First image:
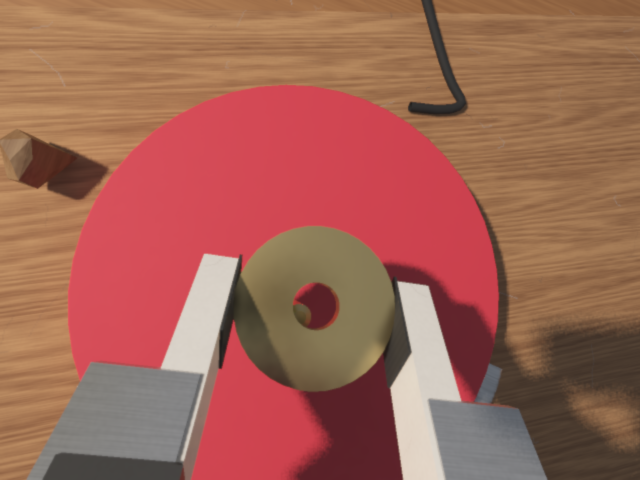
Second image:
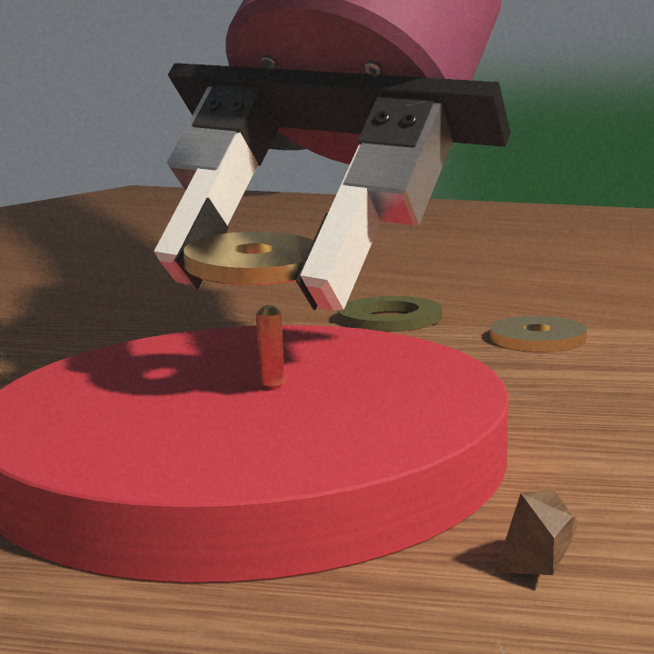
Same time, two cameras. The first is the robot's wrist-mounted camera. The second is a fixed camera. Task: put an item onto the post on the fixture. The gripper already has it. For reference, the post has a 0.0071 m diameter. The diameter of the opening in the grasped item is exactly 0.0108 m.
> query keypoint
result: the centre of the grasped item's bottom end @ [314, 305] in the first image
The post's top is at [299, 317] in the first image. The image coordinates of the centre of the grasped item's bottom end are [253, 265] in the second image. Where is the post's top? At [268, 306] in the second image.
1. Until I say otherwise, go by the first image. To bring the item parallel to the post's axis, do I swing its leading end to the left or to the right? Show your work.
Leading end at [314, 305]
10 mm back along its center line: [319, 307]
If it were straight, that would be at [322, 309]
The difference has a component of 3.2 px to the left
At about 4.56 px/mm, that's 3.2 / 4.56 = 0.7 mm
Its back end leans asin(0.7 / 10) = 4° that way, so its leading end points to the right
Answer: left

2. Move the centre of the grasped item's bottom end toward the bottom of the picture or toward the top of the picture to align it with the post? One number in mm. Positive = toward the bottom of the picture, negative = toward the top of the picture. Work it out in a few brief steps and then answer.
Leading end at [314, 305], post at [299, 317]
Gap along the axis ≈ 12.7 mm
Pushed straight on, it lands at [305, 301]
Its miss has a component of 16.4 px toward the top of the picture
Scale that way ≈ 3.7 px/mm
Offset = 16.4 / 3.7 = 4.4 mm
Answer: 4.4

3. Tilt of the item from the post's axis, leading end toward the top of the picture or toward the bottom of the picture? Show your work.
Leading end at [314, 305]
10 mm back along its center line: [319, 307]
If it were straight, that would be at [322, 309]
The difference has a component of 3.0 px toward the top of the picture
At about 4.71 px/mm, that's 3.0 / 4.71 = 0.6 mm
Its back end leans asin(0.6 / 10) = 3° that way, so its leading end points toward the bottom of the picture
Answer: down
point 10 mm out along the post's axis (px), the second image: [266, 271]
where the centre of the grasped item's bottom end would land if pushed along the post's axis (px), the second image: [256, 310]

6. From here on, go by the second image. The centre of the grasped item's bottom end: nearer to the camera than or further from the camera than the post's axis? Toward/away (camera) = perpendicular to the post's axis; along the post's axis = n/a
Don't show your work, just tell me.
nearer

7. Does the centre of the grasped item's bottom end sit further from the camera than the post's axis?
no
